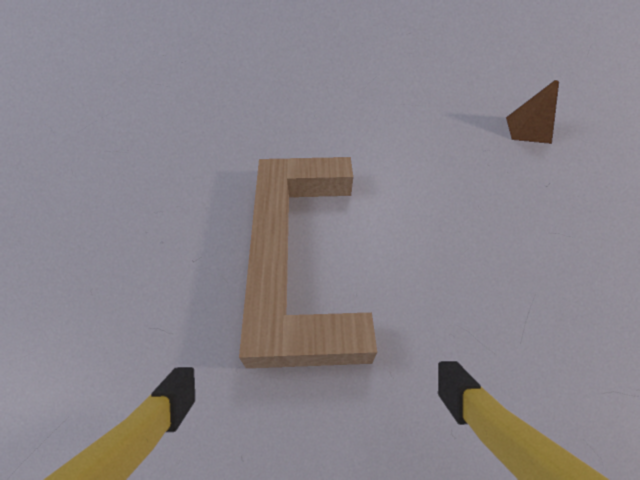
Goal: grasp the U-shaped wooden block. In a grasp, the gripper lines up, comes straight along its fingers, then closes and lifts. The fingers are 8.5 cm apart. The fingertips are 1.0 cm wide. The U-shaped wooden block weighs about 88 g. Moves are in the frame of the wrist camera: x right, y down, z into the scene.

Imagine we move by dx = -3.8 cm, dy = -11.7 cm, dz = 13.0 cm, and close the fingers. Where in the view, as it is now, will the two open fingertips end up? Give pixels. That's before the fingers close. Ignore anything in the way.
(209, 148) and (325, 147)

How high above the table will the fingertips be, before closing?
5.2 cm

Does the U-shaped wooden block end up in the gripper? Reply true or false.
false

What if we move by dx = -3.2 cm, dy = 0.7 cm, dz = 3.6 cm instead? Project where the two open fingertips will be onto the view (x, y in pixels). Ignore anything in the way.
(154, 366) and (340, 362)

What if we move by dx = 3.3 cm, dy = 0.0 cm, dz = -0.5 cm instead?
(288, 390) and (539, 384)

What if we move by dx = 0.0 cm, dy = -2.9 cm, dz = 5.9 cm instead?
(236, 281) and (398, 278)

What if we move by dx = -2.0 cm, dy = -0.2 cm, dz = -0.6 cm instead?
(128, 387) and (385, 380)

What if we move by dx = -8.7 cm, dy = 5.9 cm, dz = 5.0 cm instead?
(56, 460) and (228, 455)

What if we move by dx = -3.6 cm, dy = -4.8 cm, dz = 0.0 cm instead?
(91, 245) and (334, 241)

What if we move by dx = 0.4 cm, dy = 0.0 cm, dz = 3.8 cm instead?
(235, 348) and (418, 344)

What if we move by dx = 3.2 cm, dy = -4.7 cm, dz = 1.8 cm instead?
(292, 247) and (500, 244)
